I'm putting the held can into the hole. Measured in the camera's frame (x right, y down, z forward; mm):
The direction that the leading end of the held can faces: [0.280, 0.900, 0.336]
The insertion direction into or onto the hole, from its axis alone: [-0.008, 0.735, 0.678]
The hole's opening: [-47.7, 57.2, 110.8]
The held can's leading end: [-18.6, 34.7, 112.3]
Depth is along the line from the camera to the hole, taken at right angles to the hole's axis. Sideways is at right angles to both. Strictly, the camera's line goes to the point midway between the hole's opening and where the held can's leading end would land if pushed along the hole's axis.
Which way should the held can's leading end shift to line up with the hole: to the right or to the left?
left
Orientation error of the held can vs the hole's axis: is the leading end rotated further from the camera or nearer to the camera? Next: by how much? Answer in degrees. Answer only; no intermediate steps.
nearer, 27.4°
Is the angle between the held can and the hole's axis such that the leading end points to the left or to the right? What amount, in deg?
right, 2.8°
